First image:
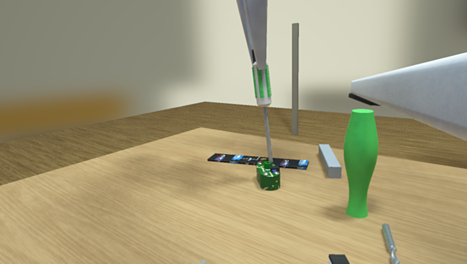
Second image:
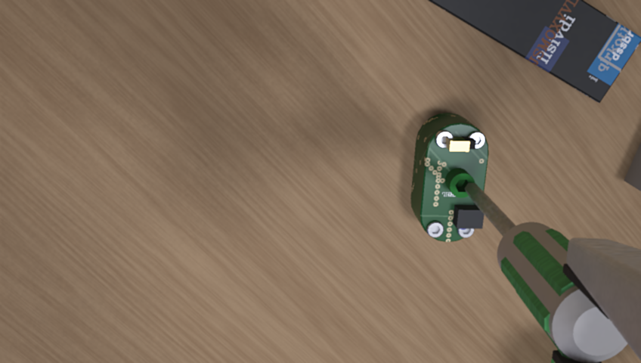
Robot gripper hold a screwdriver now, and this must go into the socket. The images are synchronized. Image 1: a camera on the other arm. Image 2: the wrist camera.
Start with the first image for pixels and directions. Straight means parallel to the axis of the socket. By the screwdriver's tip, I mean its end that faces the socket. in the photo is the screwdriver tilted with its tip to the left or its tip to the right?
right
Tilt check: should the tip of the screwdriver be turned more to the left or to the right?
left
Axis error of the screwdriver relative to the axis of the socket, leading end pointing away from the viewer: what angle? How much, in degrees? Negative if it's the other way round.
-3
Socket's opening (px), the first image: (268, 162)
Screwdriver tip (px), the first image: (270, 162)
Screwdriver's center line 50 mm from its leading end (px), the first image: (266, 118)
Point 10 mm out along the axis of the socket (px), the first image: (268, 154)
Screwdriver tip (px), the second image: (471, 188)
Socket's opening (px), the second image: (462, 185)
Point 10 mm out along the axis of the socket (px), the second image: (471, 195)
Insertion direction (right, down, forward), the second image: [-0.08, -0.31, 0.95]
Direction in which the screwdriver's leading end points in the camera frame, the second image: [-0.01, -0.23, 0.97]
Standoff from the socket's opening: 0.4 mm
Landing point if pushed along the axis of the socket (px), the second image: (470, 188)
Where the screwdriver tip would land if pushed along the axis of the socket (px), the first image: (270, 162)
